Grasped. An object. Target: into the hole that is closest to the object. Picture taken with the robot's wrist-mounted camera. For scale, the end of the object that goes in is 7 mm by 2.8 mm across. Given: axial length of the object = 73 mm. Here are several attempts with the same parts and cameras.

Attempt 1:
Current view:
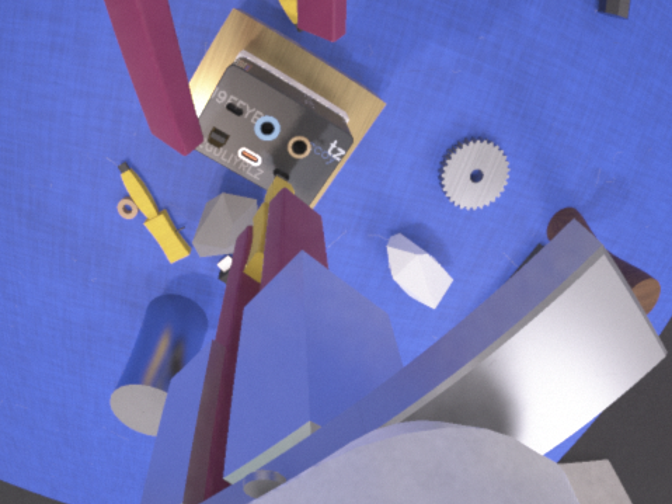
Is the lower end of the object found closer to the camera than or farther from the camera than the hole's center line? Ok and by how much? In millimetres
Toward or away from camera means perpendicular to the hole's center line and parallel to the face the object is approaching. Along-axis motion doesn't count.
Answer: 0.1 mm farther
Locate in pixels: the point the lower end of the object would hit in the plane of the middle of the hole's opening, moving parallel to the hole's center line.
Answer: (281, 175)

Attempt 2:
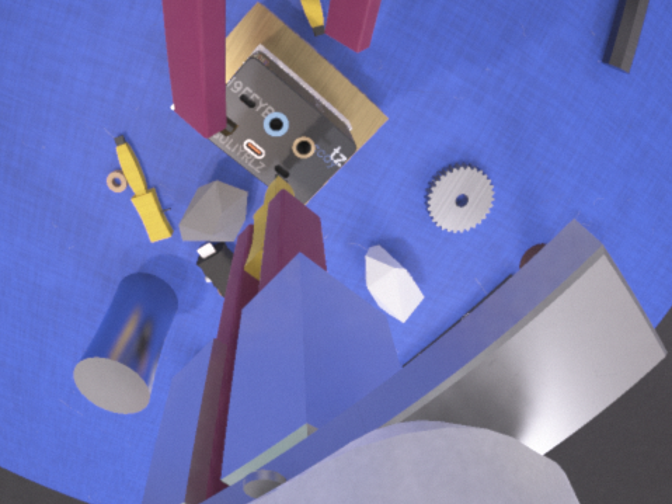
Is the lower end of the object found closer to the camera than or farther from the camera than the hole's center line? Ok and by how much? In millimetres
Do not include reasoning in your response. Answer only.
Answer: 0.0 mm
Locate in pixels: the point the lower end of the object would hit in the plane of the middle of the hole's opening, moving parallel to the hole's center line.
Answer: (281, 171)
